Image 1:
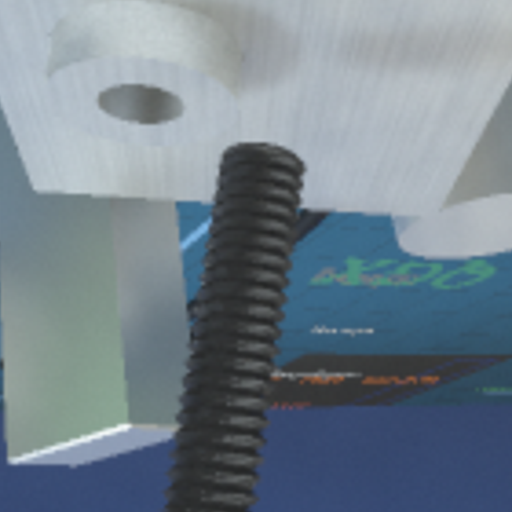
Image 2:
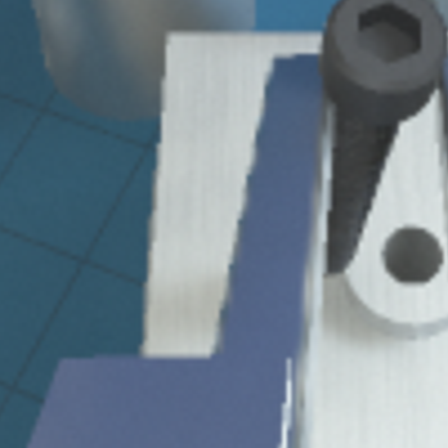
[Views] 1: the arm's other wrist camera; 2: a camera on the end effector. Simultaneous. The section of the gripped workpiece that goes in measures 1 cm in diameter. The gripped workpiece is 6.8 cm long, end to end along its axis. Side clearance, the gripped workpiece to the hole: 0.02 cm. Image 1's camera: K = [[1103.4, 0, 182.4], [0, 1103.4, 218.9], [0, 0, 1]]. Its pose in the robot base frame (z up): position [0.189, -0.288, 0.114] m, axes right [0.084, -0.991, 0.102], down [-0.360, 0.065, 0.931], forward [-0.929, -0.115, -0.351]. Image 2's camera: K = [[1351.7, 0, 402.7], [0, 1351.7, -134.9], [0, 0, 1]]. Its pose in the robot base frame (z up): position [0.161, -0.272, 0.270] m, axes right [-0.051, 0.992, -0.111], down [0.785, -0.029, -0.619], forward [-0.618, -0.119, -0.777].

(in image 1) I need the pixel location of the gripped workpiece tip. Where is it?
[263, 160]
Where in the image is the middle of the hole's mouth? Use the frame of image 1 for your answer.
[140, 104]
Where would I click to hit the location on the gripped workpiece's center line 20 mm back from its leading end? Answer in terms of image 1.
[237, 328]
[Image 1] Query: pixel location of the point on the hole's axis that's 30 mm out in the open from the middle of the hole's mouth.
[115, 355]
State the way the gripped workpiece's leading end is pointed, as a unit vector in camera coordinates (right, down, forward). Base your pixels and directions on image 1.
[0.17, -0.92, 0.36]
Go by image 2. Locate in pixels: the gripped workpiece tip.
[325, 248]
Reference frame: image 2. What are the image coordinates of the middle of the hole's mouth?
[412, 255]
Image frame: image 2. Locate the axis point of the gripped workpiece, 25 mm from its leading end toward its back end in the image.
[344, 181]
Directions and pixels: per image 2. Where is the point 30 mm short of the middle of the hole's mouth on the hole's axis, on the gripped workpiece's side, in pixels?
[427, 173]
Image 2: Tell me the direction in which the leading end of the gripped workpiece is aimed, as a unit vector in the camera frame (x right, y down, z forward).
[-0.16, 0.61, 0.78]
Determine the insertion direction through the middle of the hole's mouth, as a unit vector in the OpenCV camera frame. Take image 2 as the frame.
[-0.07, 0.63, 0.77]
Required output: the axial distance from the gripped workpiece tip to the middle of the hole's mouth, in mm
6.5
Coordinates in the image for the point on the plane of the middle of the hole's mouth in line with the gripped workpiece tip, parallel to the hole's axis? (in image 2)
[324, 264]
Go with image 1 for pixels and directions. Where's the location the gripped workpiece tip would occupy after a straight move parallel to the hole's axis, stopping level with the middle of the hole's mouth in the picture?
[266, 108]
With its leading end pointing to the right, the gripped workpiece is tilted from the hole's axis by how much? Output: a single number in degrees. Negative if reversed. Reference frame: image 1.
5
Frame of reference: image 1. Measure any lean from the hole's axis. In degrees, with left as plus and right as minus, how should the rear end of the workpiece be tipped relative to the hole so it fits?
-5°
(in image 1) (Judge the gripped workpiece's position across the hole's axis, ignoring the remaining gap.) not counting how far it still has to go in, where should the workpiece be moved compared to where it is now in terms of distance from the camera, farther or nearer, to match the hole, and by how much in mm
farther, 1.8 mm
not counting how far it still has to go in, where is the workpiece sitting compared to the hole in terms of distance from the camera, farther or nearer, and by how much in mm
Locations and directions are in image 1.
nearer, 1.8 mm
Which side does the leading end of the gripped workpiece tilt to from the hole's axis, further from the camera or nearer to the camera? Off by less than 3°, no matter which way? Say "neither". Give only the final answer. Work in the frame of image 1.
neither
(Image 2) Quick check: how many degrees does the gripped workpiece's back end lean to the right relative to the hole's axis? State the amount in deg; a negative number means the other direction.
5
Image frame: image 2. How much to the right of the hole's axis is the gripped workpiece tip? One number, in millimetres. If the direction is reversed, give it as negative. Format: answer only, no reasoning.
-14.3
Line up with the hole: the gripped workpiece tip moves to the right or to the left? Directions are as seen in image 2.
right
